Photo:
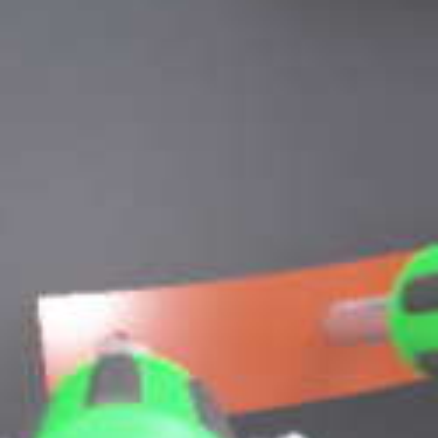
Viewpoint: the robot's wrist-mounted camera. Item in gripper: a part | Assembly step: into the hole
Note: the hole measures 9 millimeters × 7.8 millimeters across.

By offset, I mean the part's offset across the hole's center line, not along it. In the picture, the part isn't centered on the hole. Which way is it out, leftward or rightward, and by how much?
Rightward, 1.4 mm

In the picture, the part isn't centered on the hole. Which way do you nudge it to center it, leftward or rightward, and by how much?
Leftward, 1.4 mm

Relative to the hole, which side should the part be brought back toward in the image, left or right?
Left

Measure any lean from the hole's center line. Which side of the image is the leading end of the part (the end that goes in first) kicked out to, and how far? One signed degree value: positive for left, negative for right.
-6°

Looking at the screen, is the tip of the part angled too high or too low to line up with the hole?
Too high
